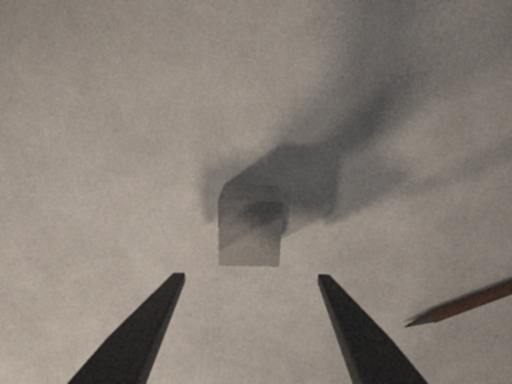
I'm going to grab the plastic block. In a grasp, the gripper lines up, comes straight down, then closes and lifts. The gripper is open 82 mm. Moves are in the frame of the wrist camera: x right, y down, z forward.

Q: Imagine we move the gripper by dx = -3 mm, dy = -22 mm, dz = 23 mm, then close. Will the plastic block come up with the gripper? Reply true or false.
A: true

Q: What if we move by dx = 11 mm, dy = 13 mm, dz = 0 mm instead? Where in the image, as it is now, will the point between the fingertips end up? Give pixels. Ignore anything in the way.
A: (269, 299)
